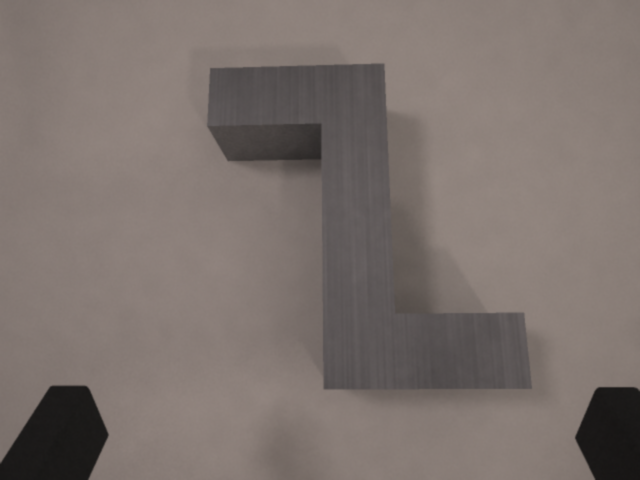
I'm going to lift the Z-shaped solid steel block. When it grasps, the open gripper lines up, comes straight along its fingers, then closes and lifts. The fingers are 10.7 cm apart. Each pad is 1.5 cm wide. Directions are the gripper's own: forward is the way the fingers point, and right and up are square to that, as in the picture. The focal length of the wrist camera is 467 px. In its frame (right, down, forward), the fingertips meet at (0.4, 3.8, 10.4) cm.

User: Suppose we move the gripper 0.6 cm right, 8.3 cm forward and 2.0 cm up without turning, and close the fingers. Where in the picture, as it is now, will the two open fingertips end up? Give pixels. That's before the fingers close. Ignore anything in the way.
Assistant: (201, 176) and (508, 172)

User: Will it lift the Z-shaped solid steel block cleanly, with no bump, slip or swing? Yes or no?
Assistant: Yes

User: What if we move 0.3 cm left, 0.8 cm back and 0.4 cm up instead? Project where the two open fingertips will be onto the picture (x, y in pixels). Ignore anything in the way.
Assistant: (64, 431) and (589, 434)

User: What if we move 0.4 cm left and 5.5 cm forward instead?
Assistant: (159, 269) and (491, 266)

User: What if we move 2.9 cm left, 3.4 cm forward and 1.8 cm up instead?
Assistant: (30, 259) and (431, 257)

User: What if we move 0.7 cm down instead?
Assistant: (109, 431) and (574, 434)

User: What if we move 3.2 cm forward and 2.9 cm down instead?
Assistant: (169, 385) and (510, 386)

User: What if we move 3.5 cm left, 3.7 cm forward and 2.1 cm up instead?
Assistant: (9, 247) and (406, 243)
